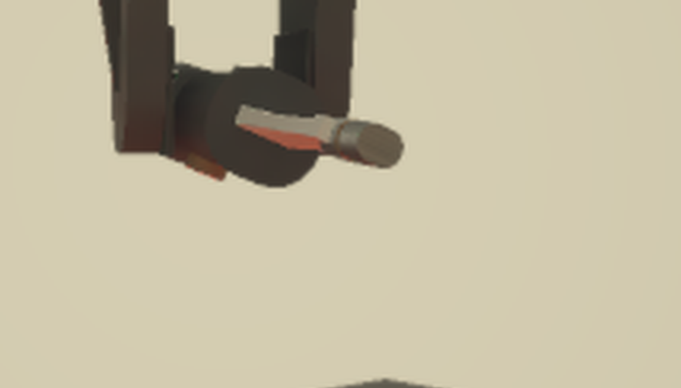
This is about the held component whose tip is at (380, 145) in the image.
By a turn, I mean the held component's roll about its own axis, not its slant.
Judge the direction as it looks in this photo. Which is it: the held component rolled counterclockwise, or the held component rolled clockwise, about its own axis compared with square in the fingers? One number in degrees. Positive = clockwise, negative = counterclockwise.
22
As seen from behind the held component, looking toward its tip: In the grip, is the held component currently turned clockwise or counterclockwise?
counterclockwise
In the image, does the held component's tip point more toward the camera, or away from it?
toward
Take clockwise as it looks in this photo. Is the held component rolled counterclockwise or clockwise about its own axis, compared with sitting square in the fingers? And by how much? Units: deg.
clockwise, 22°
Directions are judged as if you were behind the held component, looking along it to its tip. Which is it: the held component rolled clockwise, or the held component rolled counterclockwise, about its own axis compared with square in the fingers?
counterclockwise
